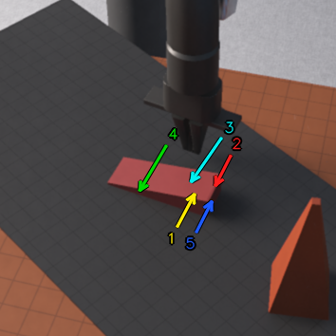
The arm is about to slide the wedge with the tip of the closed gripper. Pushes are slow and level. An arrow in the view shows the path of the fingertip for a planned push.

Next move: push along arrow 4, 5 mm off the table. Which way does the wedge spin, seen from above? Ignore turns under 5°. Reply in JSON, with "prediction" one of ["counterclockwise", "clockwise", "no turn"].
{"prediction": "counterclockwise"}
